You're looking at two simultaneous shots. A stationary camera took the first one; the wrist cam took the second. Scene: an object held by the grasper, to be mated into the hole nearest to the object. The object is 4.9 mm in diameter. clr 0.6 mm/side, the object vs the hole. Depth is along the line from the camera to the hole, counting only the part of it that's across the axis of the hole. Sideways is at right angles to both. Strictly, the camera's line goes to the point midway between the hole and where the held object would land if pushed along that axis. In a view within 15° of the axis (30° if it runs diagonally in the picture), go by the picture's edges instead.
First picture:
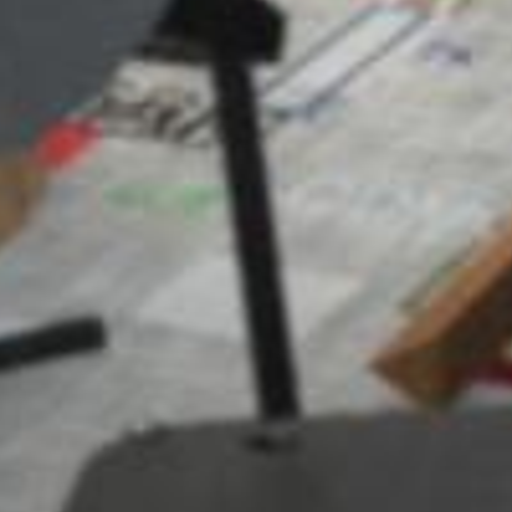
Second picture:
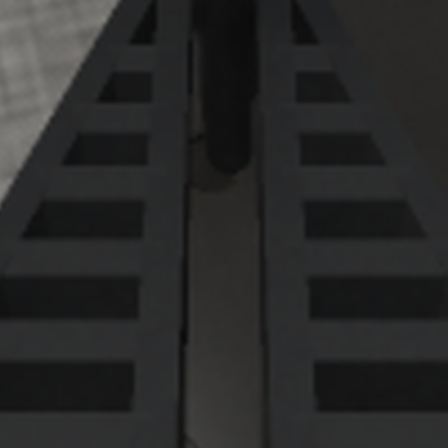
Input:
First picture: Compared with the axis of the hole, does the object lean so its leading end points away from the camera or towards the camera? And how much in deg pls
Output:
towards, 6°
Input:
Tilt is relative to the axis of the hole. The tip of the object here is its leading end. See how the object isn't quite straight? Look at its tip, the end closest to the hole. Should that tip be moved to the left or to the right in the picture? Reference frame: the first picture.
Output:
Left
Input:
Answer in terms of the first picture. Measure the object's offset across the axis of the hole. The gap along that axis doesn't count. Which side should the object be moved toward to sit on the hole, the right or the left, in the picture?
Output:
left
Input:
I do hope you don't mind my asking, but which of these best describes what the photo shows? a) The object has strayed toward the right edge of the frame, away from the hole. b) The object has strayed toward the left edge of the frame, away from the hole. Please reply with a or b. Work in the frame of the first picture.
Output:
a
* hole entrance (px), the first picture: (270, 442)
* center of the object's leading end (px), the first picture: (280, 417)
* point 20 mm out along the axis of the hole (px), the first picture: (261, 265)
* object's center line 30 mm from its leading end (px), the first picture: (242, 149)
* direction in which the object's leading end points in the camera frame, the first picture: [0.13, 0.99, 0.07]
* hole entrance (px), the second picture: (211, 159)
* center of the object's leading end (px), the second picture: (229, 150)
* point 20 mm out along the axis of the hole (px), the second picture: (236, 108)
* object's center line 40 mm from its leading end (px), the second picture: (224, 22)
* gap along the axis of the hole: 3.0 mm
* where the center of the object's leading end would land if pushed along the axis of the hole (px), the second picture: (225, 157)
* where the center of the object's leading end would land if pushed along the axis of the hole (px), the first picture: (282, 443)
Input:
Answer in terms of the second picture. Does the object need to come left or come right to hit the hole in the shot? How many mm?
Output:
Left, 1.2 mm
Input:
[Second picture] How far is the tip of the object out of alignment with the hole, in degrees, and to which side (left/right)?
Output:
7 degrees, right
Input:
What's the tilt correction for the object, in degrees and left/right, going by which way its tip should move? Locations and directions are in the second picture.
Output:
7° left
